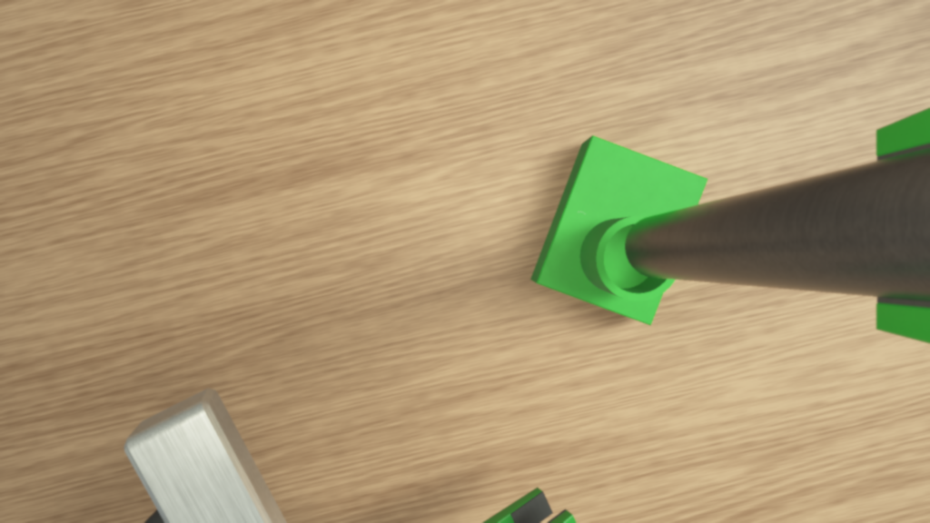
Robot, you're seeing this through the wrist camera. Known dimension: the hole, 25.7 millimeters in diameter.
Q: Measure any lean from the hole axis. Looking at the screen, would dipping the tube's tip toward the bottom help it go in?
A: No
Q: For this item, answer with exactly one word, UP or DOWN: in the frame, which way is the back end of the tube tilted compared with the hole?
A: UP
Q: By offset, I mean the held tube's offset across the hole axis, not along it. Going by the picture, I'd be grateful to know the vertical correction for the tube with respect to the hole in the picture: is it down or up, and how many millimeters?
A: Down, 5 mm
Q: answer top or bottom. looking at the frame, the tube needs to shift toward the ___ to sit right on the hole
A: bottom
